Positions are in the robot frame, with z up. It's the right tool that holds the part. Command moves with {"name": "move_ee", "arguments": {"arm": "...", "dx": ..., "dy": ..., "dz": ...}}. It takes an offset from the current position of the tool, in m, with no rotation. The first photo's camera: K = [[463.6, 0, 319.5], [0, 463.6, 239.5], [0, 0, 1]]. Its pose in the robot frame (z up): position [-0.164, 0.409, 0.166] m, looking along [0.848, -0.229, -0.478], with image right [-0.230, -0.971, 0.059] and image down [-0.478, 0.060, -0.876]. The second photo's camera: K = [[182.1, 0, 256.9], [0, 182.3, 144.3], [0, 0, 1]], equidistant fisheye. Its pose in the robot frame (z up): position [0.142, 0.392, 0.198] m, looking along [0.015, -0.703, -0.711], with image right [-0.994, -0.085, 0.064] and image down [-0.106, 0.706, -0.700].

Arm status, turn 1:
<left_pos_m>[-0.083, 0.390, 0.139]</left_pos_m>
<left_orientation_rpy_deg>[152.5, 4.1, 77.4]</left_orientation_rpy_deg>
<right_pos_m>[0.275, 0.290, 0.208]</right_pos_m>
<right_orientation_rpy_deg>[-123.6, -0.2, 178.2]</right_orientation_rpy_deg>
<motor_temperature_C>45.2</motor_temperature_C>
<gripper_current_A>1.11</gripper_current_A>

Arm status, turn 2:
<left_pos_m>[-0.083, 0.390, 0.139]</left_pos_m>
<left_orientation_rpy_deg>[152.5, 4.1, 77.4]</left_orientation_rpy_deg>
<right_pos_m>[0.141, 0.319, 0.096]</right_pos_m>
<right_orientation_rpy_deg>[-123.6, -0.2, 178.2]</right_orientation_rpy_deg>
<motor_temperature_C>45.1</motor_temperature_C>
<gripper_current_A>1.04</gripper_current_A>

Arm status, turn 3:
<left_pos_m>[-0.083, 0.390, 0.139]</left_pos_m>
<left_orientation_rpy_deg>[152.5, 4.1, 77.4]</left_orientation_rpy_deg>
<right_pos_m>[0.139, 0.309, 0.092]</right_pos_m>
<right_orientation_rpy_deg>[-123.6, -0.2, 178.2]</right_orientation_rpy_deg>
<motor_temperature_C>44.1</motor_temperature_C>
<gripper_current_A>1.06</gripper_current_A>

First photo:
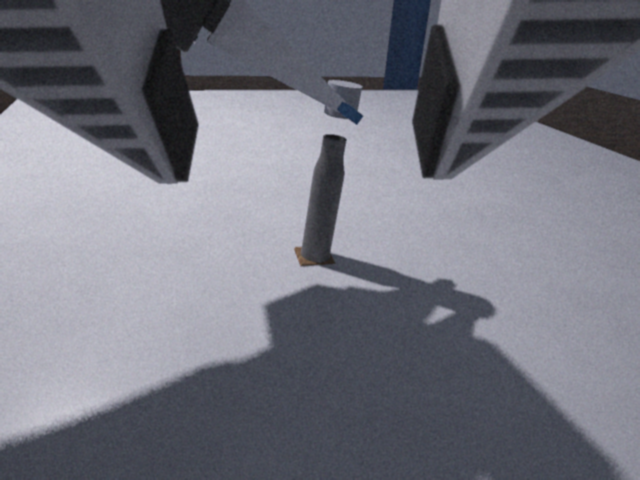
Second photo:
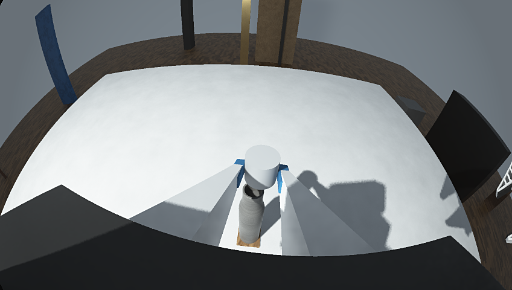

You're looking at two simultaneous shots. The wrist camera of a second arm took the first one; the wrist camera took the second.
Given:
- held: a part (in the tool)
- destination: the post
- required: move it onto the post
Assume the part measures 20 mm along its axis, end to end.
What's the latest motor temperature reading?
44.1 C
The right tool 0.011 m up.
{"name": "move_ee", "arguments": {"arm": "right", "dx": 0.000, "dy": 0.000, "dz": 0.011}}
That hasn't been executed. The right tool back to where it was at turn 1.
{"name": "move_ee", "arguments": {"arm": "right", "dx": 0.136, "dy": -0.019, "dz": 0.116}}
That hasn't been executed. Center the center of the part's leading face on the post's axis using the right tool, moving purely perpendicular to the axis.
{"name": "move_ee", "arguments": {"arm": "right", "dx": 0.004, "dy": 0.000, "dz": 0.000}}
